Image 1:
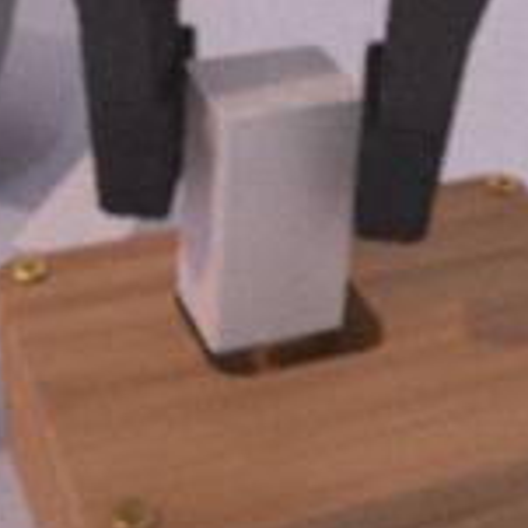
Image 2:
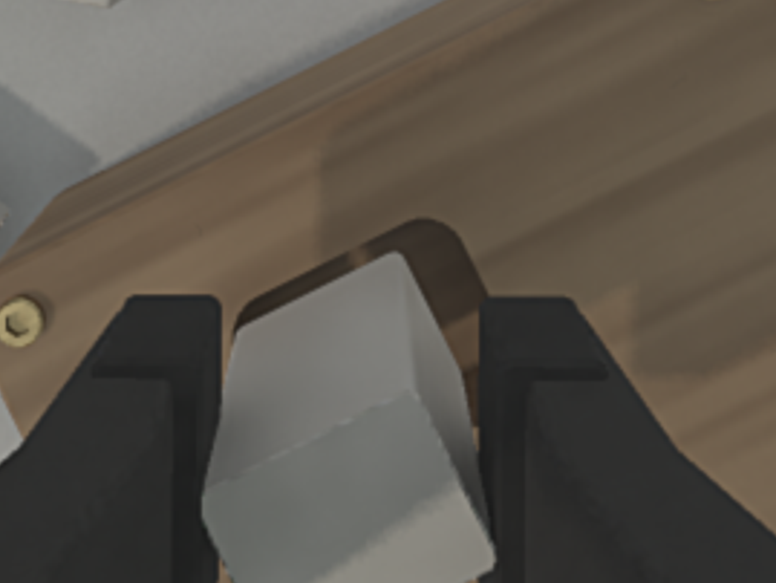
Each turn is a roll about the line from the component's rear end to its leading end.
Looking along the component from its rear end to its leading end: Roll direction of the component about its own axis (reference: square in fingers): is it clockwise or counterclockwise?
counterclockwise
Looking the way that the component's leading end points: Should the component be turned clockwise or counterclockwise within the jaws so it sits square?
clockwise
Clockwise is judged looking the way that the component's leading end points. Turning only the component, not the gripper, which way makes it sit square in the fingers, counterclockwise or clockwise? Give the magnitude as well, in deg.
clockwise, 27°
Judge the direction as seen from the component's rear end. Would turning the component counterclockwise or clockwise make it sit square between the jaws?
clockwise
